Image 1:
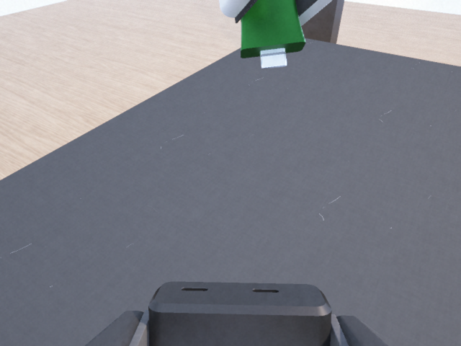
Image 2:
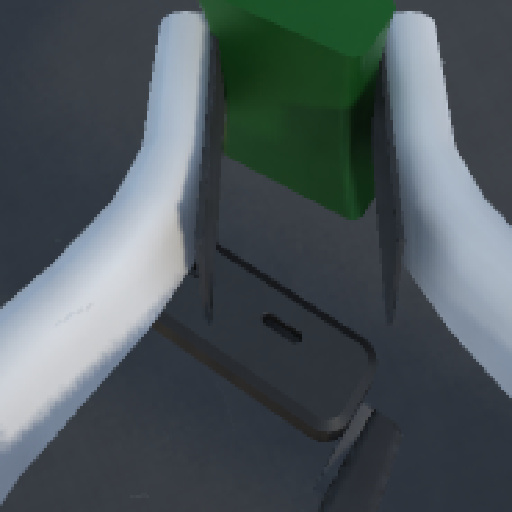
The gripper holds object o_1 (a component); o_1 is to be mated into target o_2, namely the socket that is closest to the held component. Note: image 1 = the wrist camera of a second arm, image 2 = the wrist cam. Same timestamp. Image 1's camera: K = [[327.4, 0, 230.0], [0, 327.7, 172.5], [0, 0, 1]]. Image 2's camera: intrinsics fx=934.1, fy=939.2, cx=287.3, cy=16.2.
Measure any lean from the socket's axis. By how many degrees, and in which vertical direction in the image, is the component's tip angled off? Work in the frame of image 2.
9° down
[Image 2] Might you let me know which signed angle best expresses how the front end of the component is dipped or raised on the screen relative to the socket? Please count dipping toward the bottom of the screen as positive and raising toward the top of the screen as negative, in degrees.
+9°
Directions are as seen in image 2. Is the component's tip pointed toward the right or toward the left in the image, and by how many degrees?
Toward the right, 3°
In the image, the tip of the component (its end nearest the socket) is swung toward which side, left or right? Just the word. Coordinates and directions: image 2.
right
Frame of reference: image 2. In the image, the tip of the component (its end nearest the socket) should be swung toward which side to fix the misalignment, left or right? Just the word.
left
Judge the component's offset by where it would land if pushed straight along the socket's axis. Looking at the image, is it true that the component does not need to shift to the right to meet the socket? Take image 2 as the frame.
Yes
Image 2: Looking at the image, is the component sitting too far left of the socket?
No
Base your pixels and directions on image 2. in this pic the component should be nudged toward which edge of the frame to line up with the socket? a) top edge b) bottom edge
b
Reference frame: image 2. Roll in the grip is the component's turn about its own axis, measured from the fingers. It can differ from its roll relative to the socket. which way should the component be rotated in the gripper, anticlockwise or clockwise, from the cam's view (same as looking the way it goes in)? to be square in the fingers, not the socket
anticlockwise
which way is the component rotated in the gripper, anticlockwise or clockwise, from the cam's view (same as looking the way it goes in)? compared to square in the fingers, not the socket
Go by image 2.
clockwise
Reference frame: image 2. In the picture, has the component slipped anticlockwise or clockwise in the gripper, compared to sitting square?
clockwise
